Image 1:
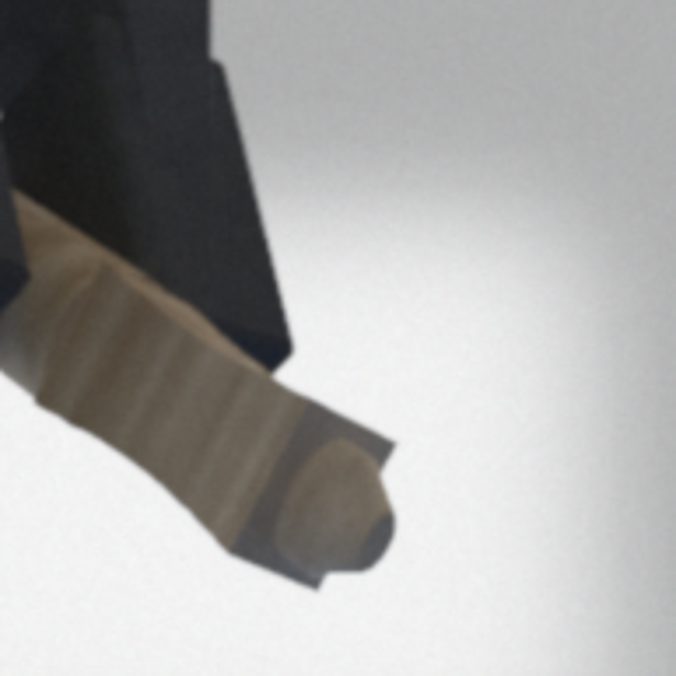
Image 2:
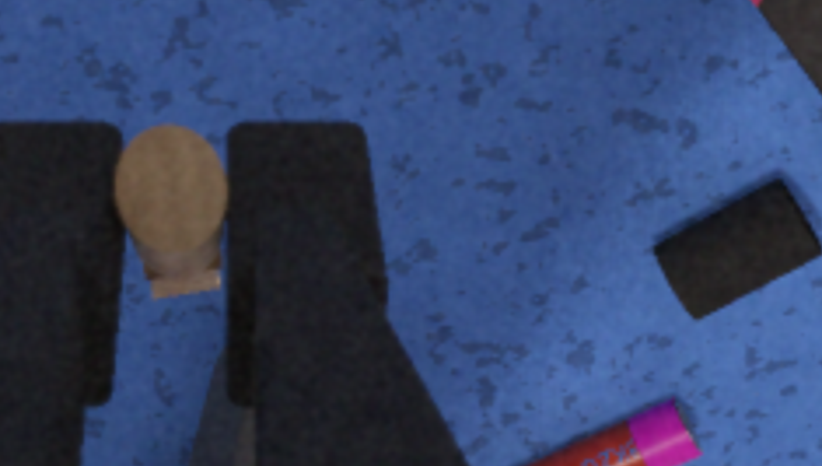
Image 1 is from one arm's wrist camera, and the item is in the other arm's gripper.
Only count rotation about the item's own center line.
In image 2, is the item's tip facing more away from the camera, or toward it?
Away
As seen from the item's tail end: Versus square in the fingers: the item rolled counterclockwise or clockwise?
Counterclockwise
